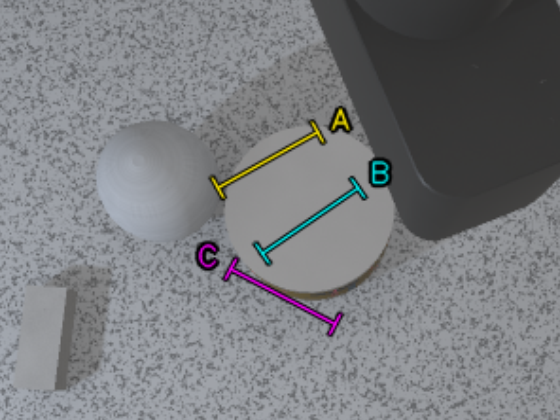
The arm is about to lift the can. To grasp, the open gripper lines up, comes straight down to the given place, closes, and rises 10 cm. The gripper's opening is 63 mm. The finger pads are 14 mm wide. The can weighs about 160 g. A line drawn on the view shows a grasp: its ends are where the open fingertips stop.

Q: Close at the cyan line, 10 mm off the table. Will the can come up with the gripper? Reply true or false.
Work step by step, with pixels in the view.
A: Open fingertips: (262, 253) and (358, 188)
Way in: a finger hits the can at (252, 256).
Answer: false
